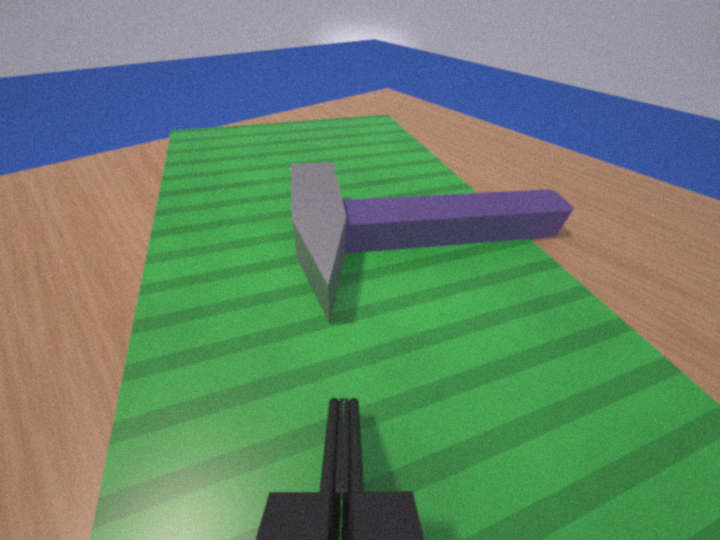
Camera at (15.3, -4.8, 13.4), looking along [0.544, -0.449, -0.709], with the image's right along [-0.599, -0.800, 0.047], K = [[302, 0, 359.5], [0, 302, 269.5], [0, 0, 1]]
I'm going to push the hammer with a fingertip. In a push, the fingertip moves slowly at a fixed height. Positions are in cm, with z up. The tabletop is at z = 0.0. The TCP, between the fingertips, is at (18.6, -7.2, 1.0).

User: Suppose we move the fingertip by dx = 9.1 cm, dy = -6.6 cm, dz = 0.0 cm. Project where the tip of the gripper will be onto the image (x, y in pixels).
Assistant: (347, 236)

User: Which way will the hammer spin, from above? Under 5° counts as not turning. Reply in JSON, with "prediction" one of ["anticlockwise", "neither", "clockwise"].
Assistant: {"prediction": "neither"}
